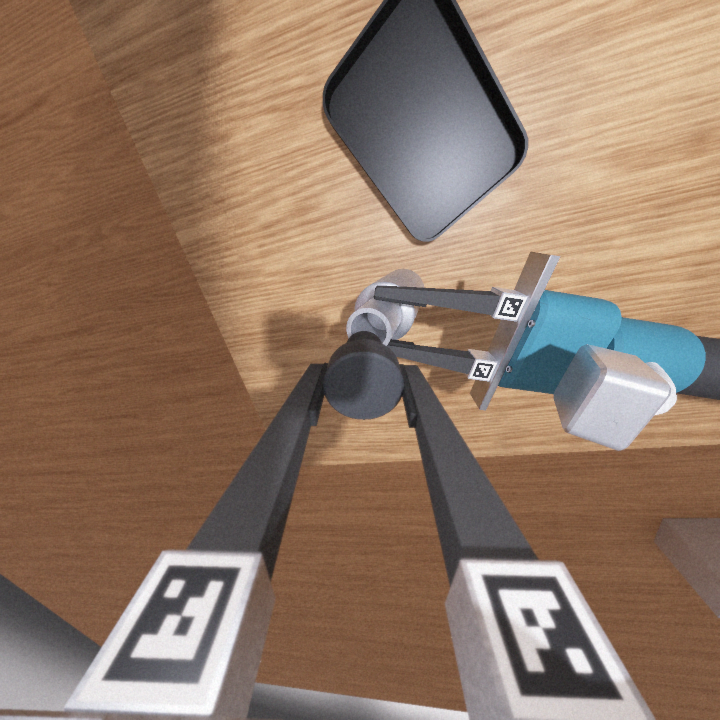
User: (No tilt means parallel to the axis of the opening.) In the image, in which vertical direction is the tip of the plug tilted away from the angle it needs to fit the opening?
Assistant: Up
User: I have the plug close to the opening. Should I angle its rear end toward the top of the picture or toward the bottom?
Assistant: Top
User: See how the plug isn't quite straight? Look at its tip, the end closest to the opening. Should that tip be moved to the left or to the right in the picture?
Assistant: Right
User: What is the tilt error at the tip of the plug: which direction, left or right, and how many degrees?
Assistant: Left, 16°
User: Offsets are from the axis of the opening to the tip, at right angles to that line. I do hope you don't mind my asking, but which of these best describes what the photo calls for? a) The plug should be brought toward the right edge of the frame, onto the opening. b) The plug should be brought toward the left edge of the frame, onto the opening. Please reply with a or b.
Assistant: b
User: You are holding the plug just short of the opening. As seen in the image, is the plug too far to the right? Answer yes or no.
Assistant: Yes
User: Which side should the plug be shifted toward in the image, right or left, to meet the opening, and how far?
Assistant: Left, 5 mm
